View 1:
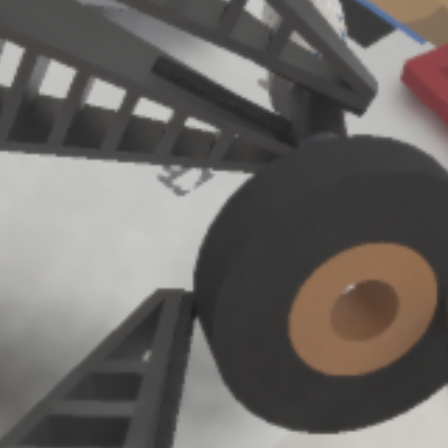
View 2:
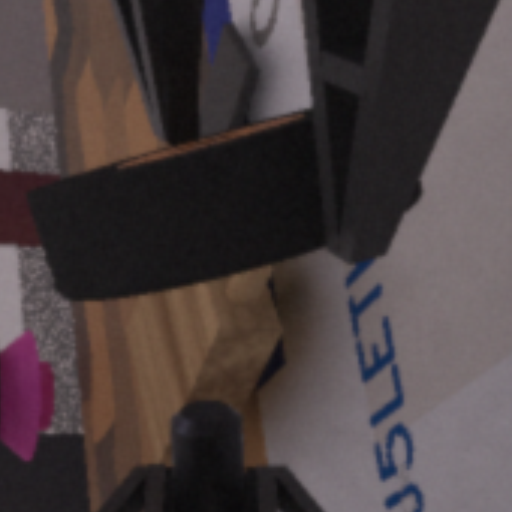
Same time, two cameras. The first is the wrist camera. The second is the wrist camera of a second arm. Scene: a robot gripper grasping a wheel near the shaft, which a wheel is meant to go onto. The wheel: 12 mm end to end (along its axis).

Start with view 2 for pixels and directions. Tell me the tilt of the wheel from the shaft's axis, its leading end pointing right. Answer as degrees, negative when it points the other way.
12
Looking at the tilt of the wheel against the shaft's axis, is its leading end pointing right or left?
Right
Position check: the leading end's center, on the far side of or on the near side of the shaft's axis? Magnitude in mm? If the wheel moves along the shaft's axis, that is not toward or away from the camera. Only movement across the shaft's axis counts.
Far side, 2.2 mm
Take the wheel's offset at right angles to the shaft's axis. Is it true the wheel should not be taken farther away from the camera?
Yes
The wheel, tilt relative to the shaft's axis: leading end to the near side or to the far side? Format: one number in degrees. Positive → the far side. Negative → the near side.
-10
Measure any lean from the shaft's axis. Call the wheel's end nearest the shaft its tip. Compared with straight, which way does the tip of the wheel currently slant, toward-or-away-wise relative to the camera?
Toward the camera
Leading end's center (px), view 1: [335, 266]
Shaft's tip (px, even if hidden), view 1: [324, 161]
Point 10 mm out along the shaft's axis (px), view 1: [330, 198]
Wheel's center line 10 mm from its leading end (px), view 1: [359, 303]
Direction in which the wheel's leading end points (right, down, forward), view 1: [-0.34, -0.50, 0.80]
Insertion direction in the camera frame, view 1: [-0.10, -0.63, 0.77]
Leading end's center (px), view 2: [238, 244]
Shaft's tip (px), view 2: [205, 410]
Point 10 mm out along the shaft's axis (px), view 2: [201, 334]
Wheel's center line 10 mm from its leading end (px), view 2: [215, 158]
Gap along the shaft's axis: 20.0 mm
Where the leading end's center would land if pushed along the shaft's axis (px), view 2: [243, 401]
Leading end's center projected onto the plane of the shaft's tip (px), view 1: [323, 188]
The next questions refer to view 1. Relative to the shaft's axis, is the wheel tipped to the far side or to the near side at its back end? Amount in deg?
Near side, 5 deg
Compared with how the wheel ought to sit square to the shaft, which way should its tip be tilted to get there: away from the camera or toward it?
Toward it
